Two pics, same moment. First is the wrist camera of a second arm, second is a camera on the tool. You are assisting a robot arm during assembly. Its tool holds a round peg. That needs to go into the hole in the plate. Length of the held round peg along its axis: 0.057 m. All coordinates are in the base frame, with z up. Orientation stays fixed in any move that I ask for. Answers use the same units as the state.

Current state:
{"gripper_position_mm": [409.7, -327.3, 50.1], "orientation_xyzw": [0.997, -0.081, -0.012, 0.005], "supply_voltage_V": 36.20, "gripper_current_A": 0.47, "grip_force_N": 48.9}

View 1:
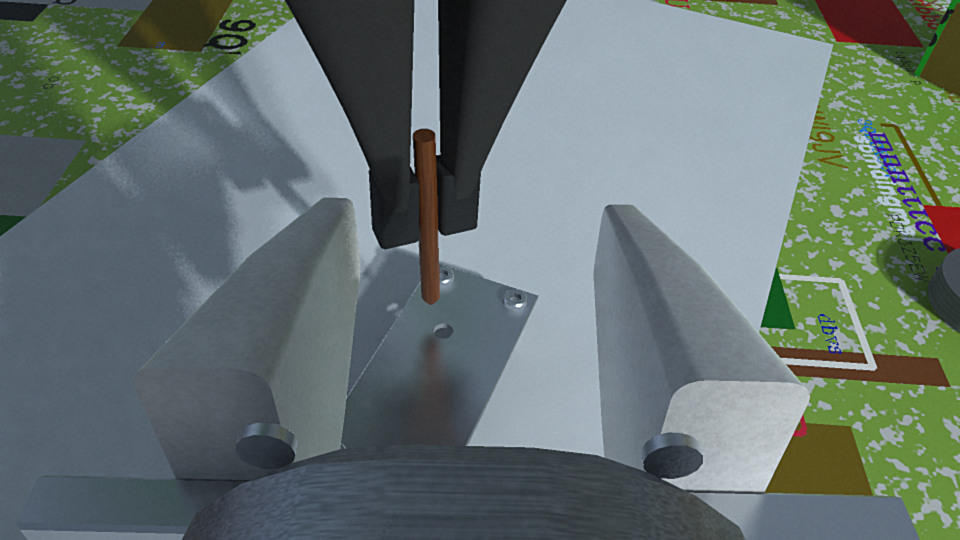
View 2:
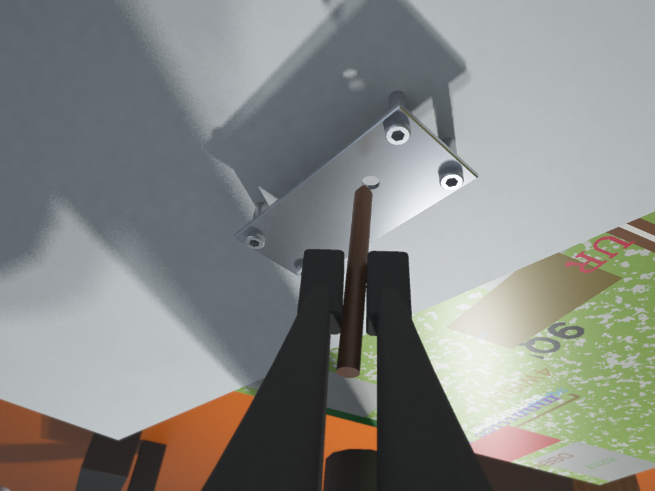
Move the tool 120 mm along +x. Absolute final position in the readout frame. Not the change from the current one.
[529.7, -327.3, 50.1]
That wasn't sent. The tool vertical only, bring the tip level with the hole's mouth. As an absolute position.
[409.7, -327.3, 43.0]
